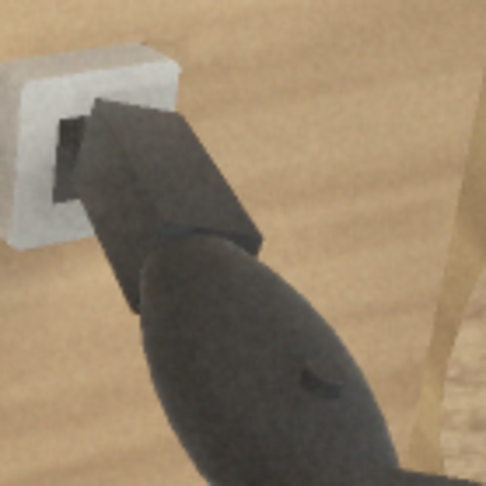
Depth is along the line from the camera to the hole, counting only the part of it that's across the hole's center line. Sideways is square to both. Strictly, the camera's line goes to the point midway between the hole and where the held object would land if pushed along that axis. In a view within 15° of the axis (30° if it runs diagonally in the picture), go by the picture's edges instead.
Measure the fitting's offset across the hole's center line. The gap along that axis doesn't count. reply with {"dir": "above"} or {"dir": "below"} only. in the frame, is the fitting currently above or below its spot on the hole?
{"dir": "above"}
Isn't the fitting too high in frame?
Yes
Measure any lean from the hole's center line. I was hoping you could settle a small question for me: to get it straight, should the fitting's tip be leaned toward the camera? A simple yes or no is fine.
Yes
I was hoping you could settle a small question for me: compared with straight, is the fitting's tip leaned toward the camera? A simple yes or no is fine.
No
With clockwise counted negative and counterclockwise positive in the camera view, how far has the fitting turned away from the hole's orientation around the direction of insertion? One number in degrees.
-11°
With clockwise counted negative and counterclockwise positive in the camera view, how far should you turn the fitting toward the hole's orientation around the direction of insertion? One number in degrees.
+11°
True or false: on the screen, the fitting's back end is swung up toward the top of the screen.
False
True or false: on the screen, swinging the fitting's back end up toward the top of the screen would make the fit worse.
False
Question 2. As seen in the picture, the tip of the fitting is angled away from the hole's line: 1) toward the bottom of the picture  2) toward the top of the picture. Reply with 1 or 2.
2
